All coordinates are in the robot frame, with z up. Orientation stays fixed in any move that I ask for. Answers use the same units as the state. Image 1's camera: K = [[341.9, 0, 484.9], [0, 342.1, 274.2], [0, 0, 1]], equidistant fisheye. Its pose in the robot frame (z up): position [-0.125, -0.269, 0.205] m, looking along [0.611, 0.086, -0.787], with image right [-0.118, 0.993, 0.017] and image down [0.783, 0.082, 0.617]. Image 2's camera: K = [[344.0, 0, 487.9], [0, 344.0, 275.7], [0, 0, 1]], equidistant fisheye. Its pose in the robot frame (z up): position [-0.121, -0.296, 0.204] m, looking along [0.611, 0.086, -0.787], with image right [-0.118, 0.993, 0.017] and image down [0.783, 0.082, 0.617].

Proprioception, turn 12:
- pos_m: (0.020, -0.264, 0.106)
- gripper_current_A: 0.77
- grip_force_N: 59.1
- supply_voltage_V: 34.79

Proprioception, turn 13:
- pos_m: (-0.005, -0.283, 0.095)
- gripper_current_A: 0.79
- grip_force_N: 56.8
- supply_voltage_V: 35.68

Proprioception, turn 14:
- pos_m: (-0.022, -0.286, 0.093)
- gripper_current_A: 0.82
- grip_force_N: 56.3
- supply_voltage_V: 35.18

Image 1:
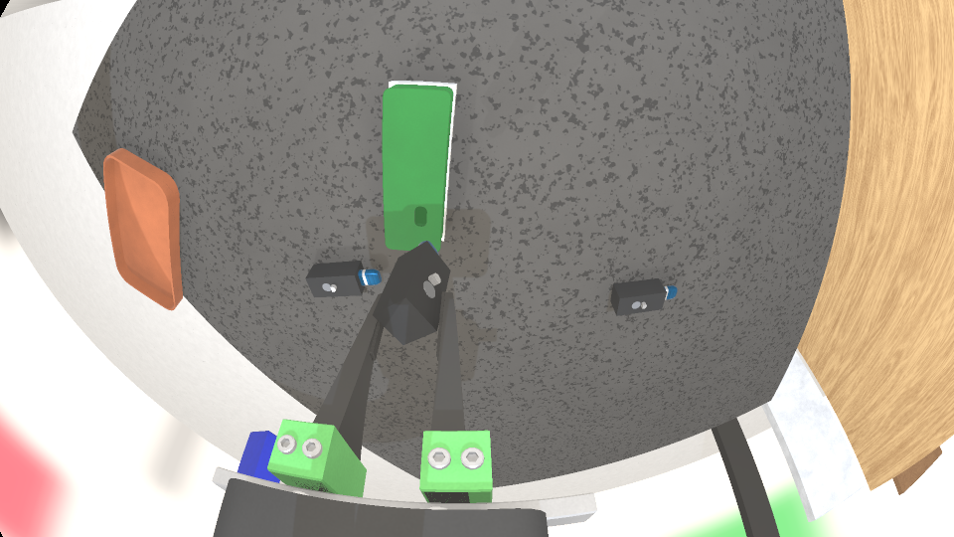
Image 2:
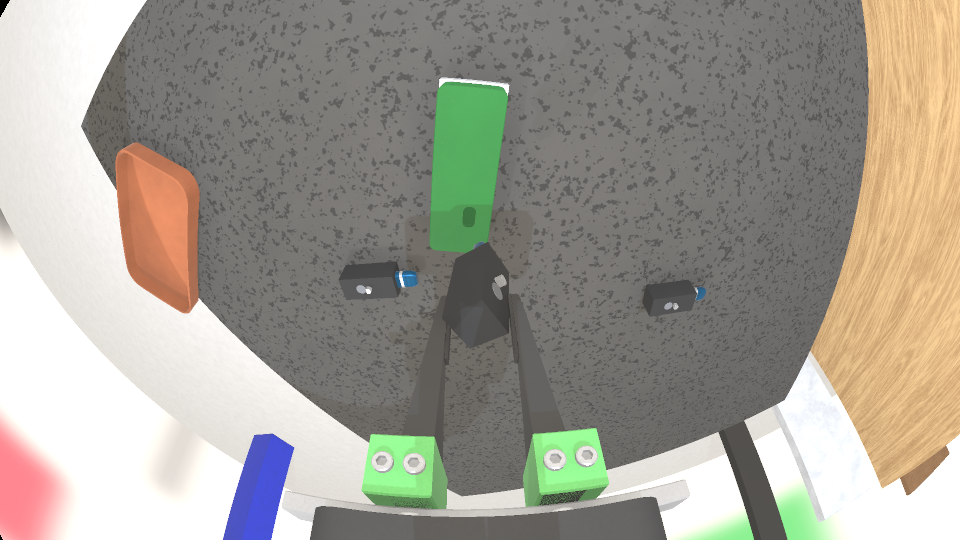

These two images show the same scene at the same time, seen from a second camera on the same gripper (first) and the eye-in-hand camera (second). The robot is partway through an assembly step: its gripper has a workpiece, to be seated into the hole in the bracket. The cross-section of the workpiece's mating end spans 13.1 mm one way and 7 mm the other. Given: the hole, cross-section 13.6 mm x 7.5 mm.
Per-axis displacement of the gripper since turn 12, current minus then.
(-0.042, -0.022, -0.013)
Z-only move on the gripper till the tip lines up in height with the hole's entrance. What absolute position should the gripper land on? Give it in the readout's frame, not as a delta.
(-0.022, -0.286, 0.065)
